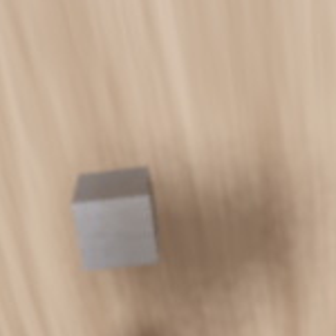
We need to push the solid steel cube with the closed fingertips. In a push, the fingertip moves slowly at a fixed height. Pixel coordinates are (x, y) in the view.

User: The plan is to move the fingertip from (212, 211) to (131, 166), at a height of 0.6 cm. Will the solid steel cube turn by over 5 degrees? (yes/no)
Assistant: yes
